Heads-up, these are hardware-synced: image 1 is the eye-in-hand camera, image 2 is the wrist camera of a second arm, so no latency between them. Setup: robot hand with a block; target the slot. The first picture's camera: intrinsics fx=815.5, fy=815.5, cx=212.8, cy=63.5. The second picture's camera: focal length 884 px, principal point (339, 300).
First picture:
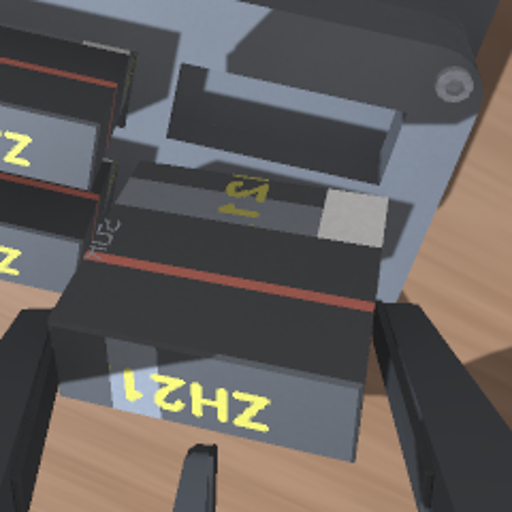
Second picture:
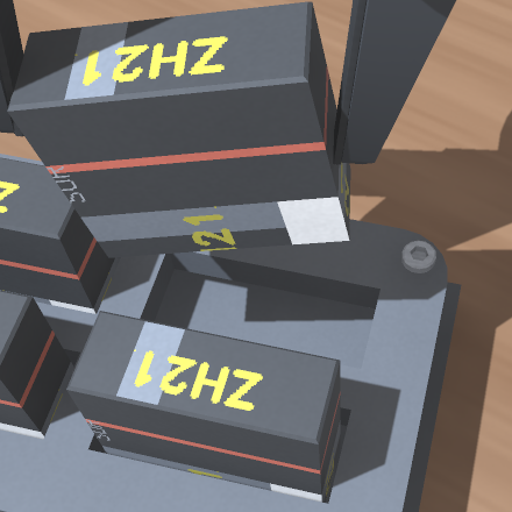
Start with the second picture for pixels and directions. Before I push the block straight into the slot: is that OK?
Not yet. Tilt the block's rear end 8.7° to the right, pivoting on its leading end. Roll it 11.8° clockwise, as seen from its rear end. Shift the block 2 mm to the right and 2 mm nearer to the camera. Then guide it straight in.
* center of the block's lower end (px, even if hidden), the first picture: (259, 212)
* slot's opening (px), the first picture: (283, 125)
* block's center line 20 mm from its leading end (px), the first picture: (223, 319)
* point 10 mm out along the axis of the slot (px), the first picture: (280, 162)
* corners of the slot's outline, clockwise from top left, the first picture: (181, 62), (407, 112), (379, 185), (166, 137)
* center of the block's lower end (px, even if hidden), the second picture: (231, 215)
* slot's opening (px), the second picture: (260, 305)
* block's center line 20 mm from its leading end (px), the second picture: (188, 118)
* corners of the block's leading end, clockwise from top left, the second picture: (125, 192), (348, 173), (346, 239), (113, 256)
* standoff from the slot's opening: 23 mm
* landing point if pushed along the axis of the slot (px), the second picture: (246, 299)
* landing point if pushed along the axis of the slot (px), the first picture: (268, 119)
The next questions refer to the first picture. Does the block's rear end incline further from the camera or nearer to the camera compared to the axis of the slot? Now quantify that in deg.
0.4° further
